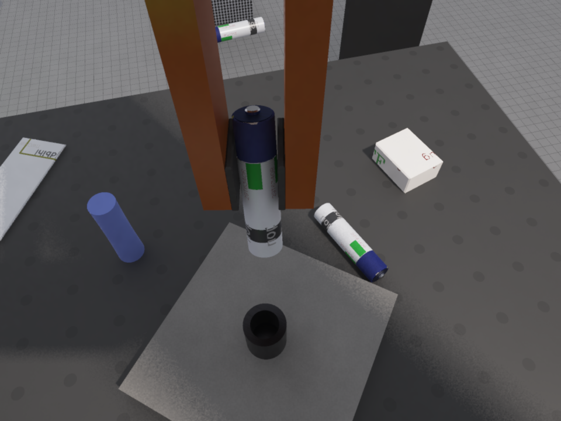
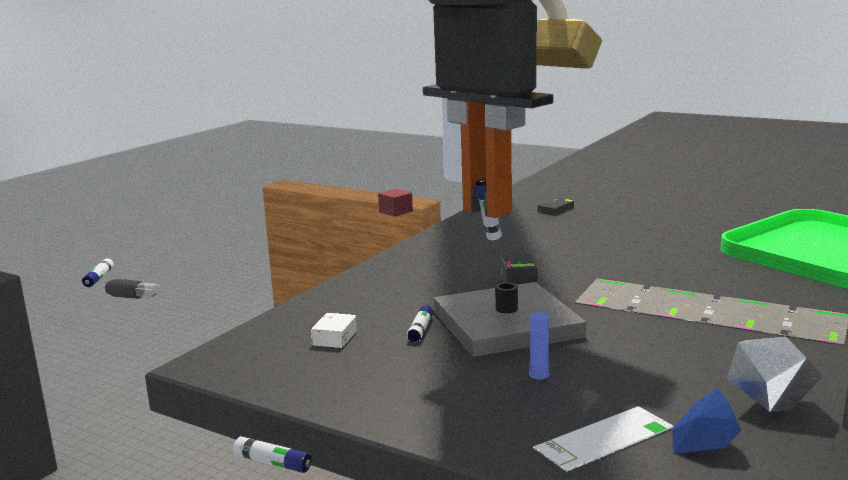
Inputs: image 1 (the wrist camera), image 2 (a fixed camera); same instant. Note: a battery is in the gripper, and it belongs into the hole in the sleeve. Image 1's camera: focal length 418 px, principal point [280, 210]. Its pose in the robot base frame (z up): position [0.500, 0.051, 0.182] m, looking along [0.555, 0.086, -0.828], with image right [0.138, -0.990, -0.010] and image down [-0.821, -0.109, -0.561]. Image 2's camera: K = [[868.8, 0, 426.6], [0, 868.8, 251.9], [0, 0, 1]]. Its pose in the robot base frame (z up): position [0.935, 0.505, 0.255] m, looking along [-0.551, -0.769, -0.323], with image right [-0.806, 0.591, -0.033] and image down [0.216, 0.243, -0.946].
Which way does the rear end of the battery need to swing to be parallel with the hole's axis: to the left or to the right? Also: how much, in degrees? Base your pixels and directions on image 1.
0°
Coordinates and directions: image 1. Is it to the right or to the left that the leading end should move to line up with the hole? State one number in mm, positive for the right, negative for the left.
-2.9
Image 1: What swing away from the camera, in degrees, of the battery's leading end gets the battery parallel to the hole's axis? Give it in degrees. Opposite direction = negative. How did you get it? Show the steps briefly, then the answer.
Leading end at [265, 246]
30 mm back along its center line: [257, 162]
If it were straight, that would be at [260, 187]
The difference has a component of 28.3 px further from the camera
At about 3.05 px/mm, that's 28.3 / 3.05 = 9.3 mm
Its rear end leans asin(9.3 / 30) = 18° that way, so its leading end points nearer to the camera
So: 18
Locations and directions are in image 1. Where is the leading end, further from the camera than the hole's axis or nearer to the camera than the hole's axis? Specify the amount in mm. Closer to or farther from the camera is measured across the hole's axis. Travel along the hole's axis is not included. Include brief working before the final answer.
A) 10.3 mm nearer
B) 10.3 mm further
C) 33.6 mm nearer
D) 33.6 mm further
Image 1: leading end at [265, 246], hole at [264, 324]
Image 2: leading end at [494, 236], hole at [506, 286]
Let g be the gap along the axis, d the offset away from image 1's camera, and s the offset to the right in image 1
s ≈ 2.9 mm
In image 1 it looks 22.8 mm out along the axis: 0.33 g + 0.94 d - 0.03 s = 22.8
In image 2 it looks 34.6 mm out along the axis: 0.93 g - 0.3 d + 0.2 s = 34.6
Solving: g = 39.9 mm, d = 10.3 mm
So: B
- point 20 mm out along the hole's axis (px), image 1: [262, 304]
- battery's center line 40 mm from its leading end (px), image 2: [483, 187]
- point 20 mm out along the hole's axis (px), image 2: [506, 259]
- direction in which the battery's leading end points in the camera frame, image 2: [0.22, 0.82, 0.53]
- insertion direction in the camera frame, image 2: [0.03, 0.95, 0.32]
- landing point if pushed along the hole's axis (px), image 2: [494, 289]
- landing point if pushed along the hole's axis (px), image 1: [269, 297]
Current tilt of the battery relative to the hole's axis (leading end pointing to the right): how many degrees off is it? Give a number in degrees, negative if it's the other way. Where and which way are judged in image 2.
10
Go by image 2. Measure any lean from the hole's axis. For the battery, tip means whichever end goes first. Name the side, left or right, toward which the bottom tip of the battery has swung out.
right
